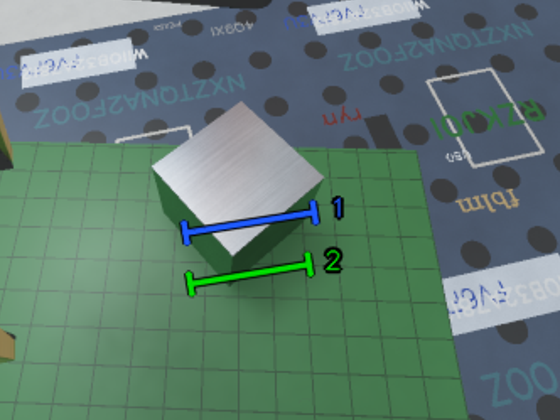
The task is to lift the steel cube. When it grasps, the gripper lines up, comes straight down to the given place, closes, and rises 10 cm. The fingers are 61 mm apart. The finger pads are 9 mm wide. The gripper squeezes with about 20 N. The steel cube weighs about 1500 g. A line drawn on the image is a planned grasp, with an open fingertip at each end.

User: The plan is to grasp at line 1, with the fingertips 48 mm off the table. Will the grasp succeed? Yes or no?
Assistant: No
